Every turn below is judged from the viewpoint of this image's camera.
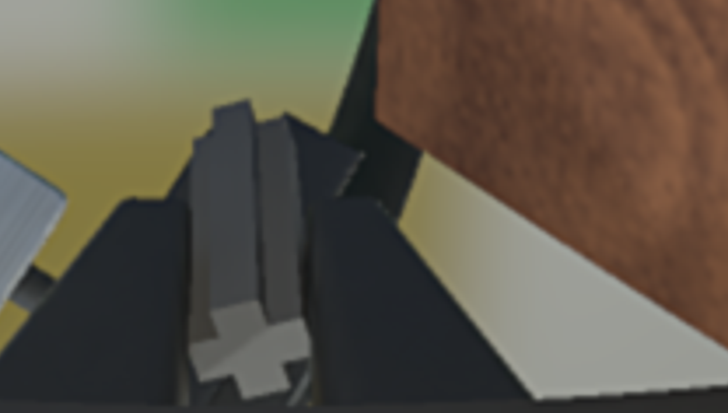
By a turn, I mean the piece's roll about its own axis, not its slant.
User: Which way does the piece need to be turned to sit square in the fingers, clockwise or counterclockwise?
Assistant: clockwise

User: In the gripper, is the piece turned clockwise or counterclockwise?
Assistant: counterclockwise
